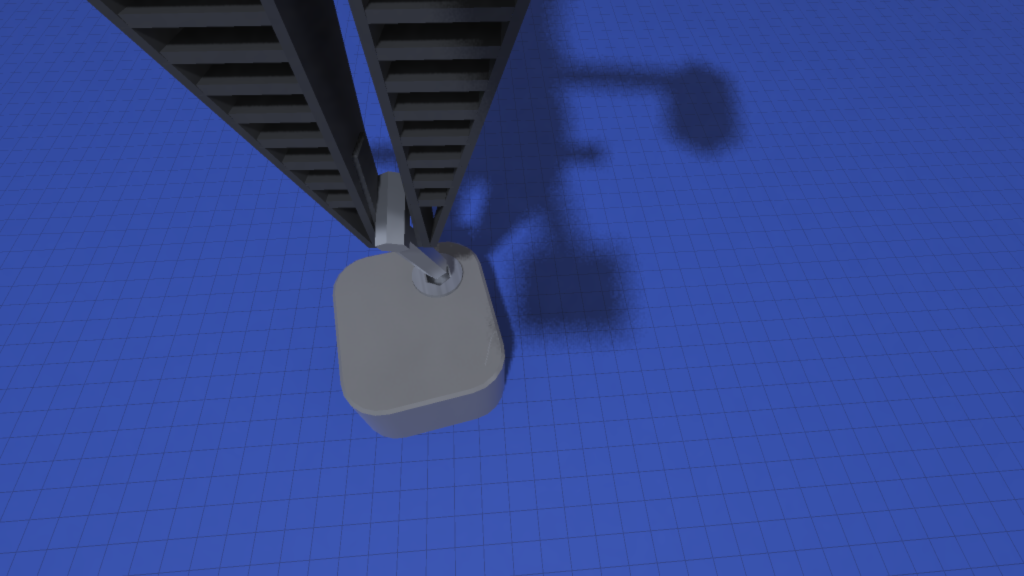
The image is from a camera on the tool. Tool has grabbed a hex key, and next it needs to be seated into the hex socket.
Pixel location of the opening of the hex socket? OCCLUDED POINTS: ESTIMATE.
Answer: (437, 273)

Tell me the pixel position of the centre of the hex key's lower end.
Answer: (436, 267)

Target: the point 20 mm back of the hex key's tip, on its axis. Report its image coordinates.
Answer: (415, 249)

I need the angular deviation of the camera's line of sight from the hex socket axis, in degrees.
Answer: 33

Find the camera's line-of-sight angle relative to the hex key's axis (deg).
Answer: 20

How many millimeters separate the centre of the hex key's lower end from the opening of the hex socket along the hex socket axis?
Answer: 7.8 mm

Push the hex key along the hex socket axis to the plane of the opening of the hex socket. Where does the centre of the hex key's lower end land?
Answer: (439, 281)

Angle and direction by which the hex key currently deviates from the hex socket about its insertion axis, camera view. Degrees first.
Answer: 15° clockwise

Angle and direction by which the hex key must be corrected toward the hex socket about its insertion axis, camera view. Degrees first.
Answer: 15° counterclockwise

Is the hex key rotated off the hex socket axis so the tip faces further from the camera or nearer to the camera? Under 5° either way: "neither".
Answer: Further

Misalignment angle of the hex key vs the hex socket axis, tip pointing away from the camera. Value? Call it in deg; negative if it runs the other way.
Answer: +18

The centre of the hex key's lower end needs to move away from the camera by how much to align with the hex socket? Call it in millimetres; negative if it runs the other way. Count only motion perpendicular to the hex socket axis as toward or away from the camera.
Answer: +2.9

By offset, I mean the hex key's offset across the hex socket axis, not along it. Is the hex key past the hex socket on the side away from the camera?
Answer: No

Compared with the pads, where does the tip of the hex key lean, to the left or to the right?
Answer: Right

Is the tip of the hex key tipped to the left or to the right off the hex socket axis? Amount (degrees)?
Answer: 12° right

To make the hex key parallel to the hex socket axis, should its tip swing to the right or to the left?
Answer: Left
